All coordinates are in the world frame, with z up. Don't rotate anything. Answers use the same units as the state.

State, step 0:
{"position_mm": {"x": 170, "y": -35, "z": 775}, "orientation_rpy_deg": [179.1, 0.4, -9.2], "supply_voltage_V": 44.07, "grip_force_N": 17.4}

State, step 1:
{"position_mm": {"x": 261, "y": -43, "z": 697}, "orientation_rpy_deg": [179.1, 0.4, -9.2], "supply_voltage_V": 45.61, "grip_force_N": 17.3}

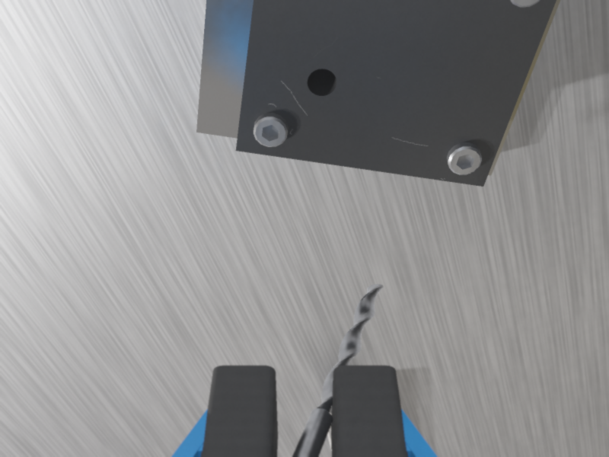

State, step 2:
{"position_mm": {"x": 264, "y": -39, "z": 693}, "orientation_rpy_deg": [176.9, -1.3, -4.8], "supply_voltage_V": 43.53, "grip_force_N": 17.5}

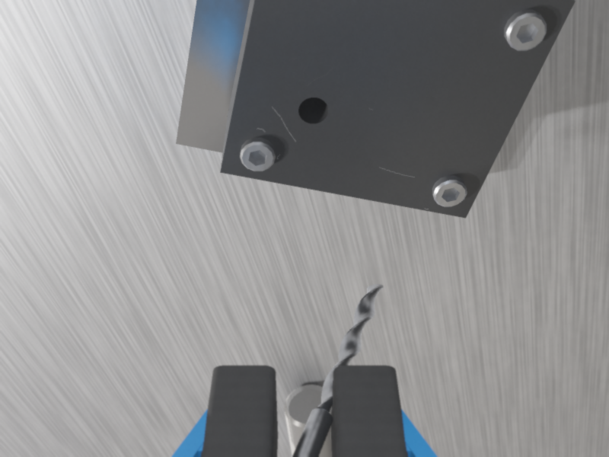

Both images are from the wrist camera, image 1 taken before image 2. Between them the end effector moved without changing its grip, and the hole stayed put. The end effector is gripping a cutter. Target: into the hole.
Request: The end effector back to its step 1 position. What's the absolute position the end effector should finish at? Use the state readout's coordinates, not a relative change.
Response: {"x": 261, "y": -43, "z": 697}

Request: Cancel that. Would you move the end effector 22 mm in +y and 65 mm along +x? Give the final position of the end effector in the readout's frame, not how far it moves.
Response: {"x": 329, "y": -17, "z": 693}
